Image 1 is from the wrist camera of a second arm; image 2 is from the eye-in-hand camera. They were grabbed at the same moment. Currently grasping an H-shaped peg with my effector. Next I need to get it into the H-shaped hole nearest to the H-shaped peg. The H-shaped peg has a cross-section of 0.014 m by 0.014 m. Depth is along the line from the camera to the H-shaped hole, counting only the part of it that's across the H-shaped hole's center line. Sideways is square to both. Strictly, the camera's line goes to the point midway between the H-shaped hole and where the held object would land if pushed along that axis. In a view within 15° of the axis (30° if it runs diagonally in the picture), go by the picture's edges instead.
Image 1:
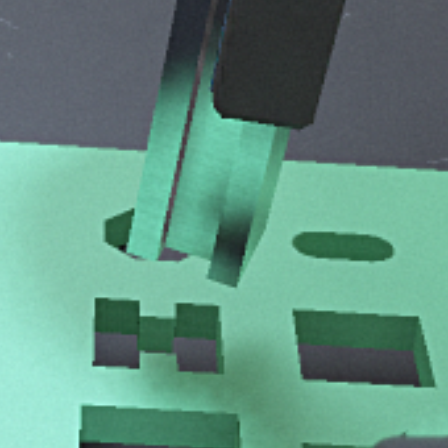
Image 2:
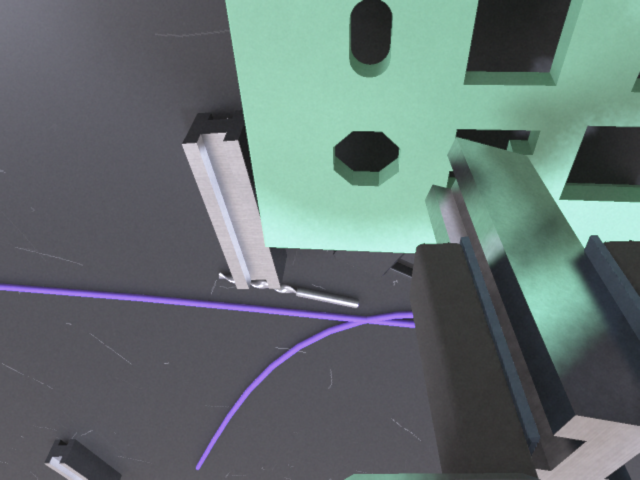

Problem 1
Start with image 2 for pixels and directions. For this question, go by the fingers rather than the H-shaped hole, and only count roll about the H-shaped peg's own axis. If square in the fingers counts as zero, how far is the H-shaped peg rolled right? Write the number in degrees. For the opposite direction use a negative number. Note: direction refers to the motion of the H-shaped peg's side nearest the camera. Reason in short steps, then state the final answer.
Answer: Across its tip, its midline runs from [439, 170] to [507, 187]
Square in the fingers, that would run from [436, 179] to [511, 178]
So it's rolled about 17° right
Final answer: 17

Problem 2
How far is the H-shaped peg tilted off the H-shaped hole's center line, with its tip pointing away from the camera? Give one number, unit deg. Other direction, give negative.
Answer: 3

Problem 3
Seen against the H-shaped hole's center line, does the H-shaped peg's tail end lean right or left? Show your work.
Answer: Tip at [474, 178]
50 mm back along its center line: [580, 426]
If it were straight, that would be at [526, 444]
The difference has a component of 57.5 px right
At about 9.54 px/mm, that's 57.5 / 9.54 = 6.0 mm
Its tail end leans asin(6.0 / 50) = 7° that way, so its tip points left
Final answer: Right

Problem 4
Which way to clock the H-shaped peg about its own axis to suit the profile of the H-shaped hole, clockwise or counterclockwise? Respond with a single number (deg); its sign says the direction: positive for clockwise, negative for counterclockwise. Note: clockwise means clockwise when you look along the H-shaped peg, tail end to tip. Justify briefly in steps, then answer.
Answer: Across its tip, its midline runs from [439, 170] to [507, 187]
Matched to the H-shaped hole, that would run from [436, 179] to [511, 177]
So it's rolled about 17° clockwise
Final answer: -17

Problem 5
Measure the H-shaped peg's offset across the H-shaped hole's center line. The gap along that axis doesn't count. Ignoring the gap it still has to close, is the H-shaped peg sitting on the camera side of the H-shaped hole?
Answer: Yes

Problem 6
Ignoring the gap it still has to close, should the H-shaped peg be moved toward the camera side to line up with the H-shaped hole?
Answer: No
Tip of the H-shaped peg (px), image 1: [197, 240]
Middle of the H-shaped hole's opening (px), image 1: [158, 334]
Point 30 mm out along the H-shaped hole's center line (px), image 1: [179, 113]
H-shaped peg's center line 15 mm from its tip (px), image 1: [220, 137]
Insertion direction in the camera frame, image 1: [-0.08, 0.82, 0.57]
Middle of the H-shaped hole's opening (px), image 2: [490, 163]
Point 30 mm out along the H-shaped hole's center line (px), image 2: [516, 272]
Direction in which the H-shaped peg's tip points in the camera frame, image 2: [0.00, -0.64, 0.77]
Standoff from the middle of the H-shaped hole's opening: 10.7 mm
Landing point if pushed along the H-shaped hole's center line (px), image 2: [467, 145]
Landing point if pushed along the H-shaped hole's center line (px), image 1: [189, 314]

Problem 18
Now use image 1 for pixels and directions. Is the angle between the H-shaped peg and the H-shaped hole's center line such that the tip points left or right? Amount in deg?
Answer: Left, 6°

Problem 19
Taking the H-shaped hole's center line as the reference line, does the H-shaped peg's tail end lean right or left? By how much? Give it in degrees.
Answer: Right, 6°
